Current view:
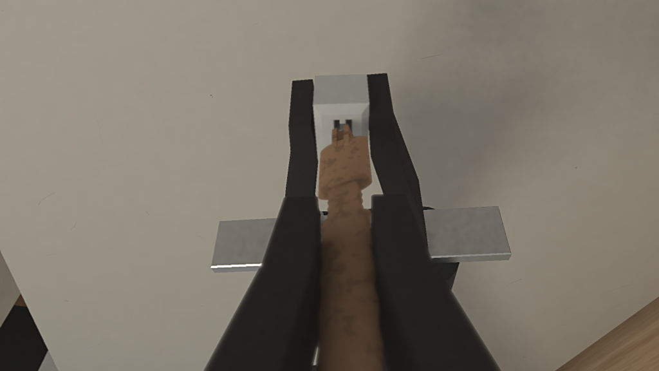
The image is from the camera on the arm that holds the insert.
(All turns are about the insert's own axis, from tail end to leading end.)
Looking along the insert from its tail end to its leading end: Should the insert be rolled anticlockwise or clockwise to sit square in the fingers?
clockwise

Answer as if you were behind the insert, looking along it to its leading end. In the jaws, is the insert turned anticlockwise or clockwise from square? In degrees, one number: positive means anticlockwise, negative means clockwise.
21

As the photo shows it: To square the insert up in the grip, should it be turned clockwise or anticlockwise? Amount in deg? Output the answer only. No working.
21 degrees clockwise
